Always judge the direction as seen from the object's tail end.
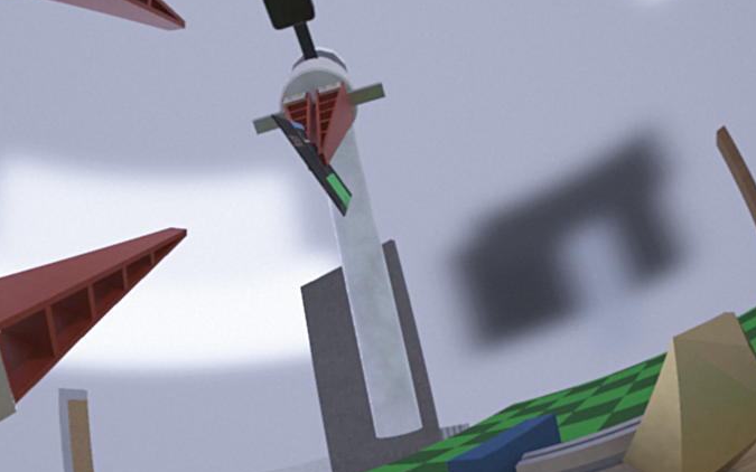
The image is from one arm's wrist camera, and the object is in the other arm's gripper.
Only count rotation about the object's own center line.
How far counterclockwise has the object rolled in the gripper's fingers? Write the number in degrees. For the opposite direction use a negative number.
-20
